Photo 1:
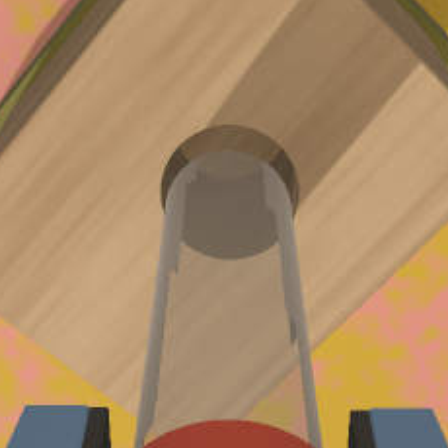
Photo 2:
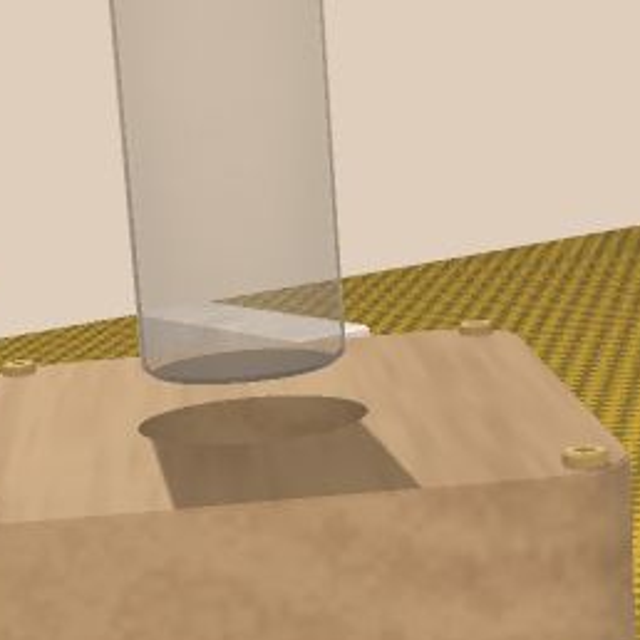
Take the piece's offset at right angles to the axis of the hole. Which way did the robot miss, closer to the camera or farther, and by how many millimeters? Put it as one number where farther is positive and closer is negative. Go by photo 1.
+1.1 mm
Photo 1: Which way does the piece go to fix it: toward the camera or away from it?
Toward the camera, 1.1 mm.
